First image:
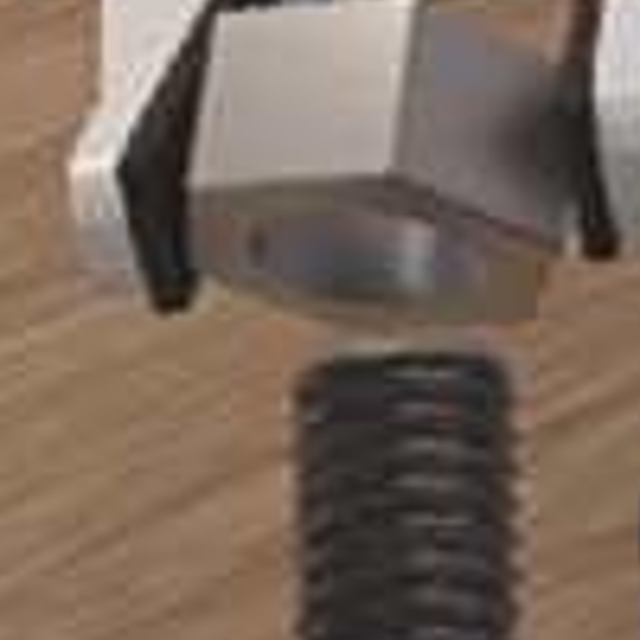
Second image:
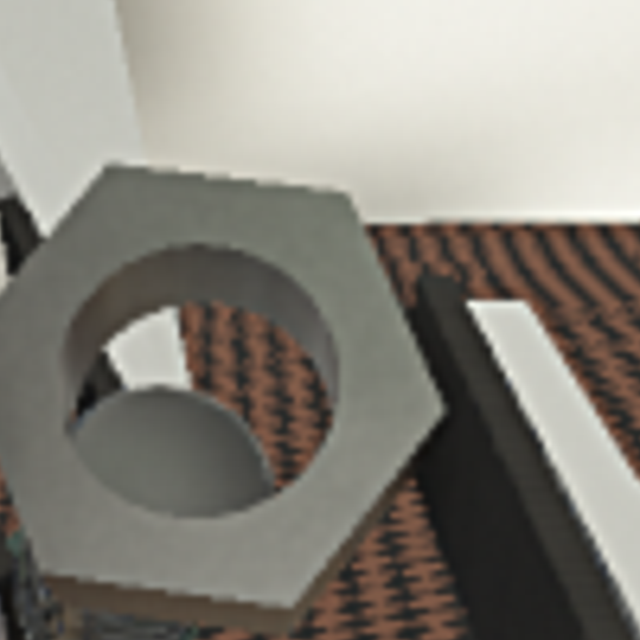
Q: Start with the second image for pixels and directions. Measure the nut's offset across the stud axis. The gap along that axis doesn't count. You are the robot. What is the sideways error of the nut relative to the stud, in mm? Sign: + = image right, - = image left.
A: +1.4 mm
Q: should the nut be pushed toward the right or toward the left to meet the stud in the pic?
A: toward the left
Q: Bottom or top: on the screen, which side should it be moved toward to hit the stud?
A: bottom
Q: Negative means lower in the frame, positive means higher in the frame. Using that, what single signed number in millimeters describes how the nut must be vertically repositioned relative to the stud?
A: -2.1 mm
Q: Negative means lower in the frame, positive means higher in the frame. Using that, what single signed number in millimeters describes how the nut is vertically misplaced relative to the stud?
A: +2.1 mm
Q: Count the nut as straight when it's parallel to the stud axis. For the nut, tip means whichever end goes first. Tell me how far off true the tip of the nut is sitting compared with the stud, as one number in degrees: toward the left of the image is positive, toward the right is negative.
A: -9°
